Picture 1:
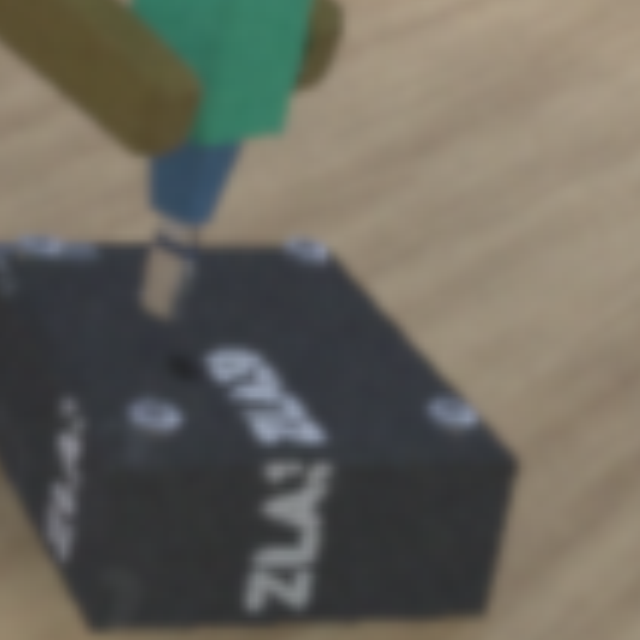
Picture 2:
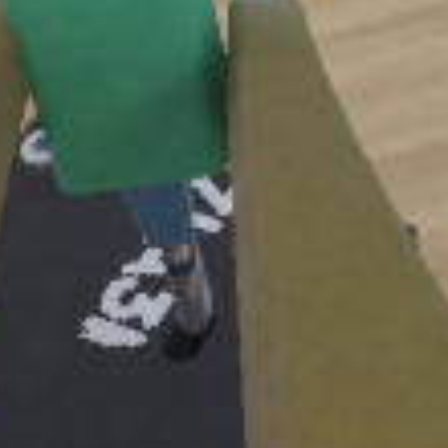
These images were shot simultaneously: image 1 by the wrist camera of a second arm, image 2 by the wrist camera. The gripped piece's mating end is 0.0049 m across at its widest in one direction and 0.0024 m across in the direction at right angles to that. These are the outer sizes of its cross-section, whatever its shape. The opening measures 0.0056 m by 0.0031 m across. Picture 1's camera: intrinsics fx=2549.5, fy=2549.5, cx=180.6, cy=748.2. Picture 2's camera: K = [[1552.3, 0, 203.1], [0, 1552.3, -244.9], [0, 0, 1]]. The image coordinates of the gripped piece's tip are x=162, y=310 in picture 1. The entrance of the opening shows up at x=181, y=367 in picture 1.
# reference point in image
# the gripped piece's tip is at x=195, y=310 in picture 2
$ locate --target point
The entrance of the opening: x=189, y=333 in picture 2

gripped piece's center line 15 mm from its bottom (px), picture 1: x=190, y=161
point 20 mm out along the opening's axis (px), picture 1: x=209, y=170
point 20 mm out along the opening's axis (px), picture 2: x=150, y=155
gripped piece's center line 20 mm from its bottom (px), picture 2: x=144, y=118
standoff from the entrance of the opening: 0.53 cm
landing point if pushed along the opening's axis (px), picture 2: x=205, y=355
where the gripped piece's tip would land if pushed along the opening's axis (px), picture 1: x=155, y=361

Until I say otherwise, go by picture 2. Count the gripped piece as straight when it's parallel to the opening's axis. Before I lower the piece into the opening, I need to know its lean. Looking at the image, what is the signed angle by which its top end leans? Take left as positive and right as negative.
2°

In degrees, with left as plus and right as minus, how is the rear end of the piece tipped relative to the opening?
+2°

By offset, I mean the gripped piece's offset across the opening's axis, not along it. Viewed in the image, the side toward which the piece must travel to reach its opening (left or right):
Left

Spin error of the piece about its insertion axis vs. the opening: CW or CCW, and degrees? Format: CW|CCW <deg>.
CCW 28

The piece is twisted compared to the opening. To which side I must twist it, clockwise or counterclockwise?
Clockwise

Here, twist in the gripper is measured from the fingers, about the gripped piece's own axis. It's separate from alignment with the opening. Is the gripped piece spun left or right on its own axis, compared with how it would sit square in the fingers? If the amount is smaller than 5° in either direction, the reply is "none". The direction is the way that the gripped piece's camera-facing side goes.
none

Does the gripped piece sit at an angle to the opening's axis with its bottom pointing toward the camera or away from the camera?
toward

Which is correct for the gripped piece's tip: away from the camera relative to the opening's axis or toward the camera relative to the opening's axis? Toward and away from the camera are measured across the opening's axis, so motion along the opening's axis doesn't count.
toward

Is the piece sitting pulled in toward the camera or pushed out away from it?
Pulled in toward the camera, 2.5 mm.

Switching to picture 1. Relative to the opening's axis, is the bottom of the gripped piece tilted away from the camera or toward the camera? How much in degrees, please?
1° toward
